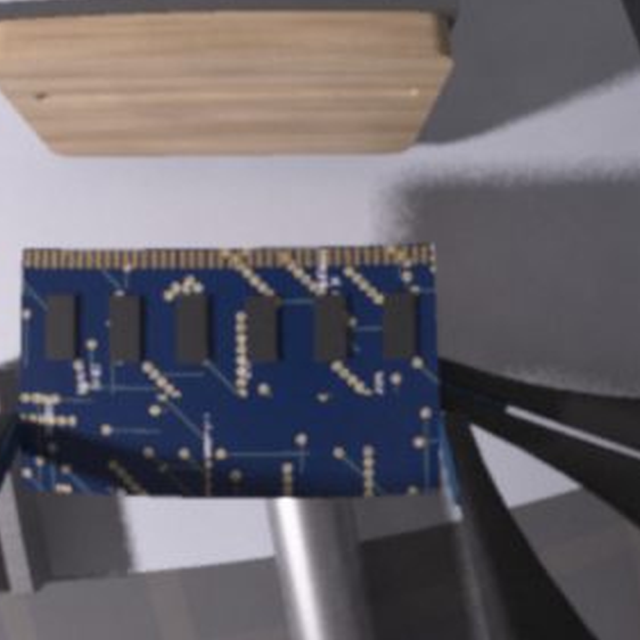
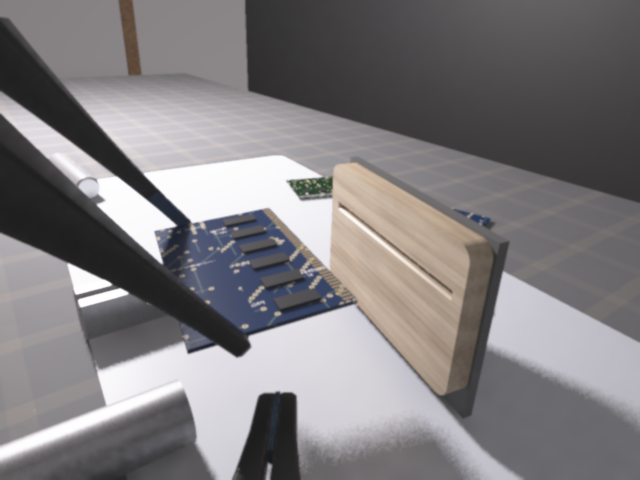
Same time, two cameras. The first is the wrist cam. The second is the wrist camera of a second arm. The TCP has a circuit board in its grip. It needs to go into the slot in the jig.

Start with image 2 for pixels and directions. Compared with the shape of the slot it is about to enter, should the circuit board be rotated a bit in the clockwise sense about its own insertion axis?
Yes

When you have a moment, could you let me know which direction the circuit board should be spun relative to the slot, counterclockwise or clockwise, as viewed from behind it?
Clockwise

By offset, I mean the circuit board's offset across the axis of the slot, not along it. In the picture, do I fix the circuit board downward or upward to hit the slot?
Fix it downward in the picture.

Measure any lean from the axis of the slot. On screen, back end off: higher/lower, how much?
Lower, 3.6°

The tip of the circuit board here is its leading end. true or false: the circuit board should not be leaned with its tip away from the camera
false

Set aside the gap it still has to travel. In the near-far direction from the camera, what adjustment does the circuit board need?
Move it farther from the camera.

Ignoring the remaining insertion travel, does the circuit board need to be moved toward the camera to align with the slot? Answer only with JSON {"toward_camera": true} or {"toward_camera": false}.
{"toward_camera": false}
